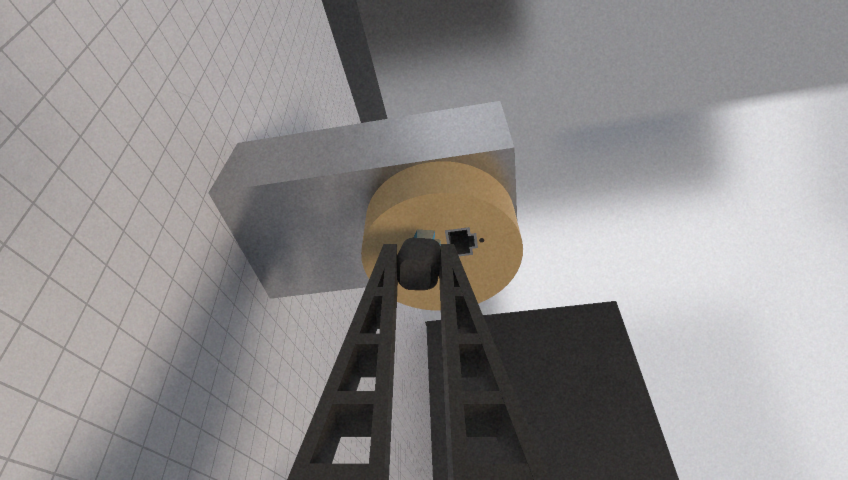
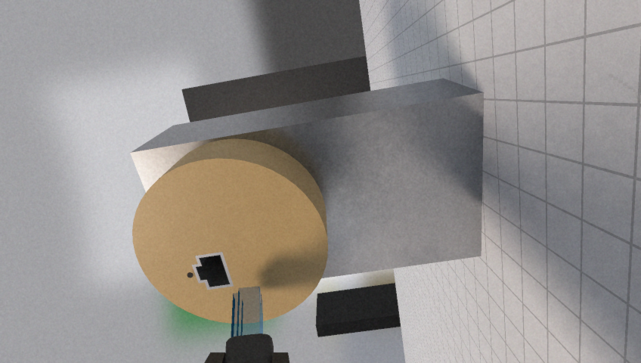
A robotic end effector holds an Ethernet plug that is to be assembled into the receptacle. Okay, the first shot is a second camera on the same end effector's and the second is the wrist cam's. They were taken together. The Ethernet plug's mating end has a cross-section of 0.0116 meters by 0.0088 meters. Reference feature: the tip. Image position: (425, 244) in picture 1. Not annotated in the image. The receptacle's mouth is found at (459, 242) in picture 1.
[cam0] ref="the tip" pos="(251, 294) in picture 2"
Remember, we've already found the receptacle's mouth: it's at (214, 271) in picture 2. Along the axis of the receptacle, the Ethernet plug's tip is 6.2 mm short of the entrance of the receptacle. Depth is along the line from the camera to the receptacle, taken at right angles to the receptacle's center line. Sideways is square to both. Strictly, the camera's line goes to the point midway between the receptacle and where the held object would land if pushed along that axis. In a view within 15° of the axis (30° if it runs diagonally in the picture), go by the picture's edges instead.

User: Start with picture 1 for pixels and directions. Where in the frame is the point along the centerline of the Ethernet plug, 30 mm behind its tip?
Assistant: (416, 272)
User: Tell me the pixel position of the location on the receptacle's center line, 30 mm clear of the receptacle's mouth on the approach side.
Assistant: (465, 301)
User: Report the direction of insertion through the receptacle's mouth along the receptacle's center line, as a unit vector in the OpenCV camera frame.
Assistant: [0.00, -0.66, 0.75]
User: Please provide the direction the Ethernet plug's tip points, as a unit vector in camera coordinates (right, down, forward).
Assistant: [0.11, -0.28, 0.95]
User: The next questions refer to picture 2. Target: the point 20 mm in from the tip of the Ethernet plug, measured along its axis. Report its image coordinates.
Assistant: (250, 359)
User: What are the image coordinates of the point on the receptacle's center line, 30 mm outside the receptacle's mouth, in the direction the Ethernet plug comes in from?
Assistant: (183, 343)
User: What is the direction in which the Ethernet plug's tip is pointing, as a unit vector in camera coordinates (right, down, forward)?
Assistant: [-0.11, -0.74, 0.66]
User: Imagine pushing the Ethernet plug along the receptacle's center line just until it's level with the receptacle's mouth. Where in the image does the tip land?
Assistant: (254, 281)
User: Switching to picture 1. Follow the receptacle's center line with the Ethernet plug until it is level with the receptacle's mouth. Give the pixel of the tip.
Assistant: (425, 233)
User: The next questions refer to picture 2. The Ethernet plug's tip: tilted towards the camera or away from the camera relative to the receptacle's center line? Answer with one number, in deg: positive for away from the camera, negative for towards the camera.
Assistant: -22
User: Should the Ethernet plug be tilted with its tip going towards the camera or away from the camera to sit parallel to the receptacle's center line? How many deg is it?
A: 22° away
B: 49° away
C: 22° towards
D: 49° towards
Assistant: A
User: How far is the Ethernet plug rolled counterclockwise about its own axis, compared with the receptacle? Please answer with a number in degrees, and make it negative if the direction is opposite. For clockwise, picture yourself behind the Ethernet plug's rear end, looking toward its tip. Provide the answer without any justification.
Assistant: -10
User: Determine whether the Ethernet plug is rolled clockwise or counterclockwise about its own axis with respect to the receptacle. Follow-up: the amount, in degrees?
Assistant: Clockwise, 10°
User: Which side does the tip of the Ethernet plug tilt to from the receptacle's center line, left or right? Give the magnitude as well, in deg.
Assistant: Left, 15°
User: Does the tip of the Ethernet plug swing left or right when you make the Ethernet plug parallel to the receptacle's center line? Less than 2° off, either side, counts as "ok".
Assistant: Right
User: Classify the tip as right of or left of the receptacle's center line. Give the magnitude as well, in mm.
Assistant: Right, 13.9 mm
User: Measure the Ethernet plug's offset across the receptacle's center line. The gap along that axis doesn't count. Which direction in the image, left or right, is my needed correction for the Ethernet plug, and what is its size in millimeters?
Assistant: Left, 13.9 mm
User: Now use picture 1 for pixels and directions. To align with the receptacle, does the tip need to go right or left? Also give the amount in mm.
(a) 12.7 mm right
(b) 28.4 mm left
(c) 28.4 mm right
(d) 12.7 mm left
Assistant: a
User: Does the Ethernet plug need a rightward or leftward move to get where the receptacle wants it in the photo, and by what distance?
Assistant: Rightward, 12.7 mm
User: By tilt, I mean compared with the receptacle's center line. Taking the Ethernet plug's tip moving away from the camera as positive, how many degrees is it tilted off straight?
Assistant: 26°
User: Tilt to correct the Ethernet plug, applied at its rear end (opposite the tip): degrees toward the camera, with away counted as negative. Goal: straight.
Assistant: -26°
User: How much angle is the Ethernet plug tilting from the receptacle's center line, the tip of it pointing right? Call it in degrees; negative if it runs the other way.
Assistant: +4
